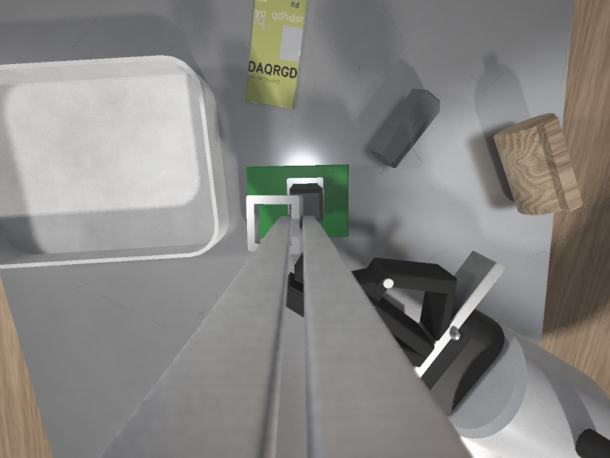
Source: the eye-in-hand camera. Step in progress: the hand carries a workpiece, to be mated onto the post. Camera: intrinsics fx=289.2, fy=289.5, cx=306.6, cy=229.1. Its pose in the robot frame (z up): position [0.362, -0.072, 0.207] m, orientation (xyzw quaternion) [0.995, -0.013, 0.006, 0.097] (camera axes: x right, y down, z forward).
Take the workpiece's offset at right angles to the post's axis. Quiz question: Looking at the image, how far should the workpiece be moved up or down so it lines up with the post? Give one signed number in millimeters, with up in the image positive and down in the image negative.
+6 mm

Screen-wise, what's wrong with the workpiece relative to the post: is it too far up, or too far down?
It's too far down on the screen.

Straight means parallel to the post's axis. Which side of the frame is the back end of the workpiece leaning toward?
Left

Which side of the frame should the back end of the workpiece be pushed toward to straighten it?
Right

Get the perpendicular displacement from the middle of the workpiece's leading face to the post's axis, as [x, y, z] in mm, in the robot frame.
[12.7, 5.5, 0.0]

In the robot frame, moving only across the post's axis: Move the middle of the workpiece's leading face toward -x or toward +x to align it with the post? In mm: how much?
13 mm +x

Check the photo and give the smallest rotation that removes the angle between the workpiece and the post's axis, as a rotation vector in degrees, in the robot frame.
[4, 19, 0]

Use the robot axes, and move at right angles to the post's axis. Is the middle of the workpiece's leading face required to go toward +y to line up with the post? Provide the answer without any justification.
Yes

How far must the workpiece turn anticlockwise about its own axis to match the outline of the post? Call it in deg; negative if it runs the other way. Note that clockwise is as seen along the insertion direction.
+1

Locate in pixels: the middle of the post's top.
(306,206)

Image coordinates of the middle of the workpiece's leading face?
(277,223)

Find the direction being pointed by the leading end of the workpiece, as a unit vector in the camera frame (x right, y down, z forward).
[0.32, -0.12, 0.94]

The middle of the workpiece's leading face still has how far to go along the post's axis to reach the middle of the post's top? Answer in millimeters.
Hard to tell when looking along the axis: roughly 7 to 22 mm. A side view would settle it.

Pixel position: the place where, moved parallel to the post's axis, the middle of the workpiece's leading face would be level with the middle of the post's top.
(279,218)

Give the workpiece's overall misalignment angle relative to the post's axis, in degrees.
20
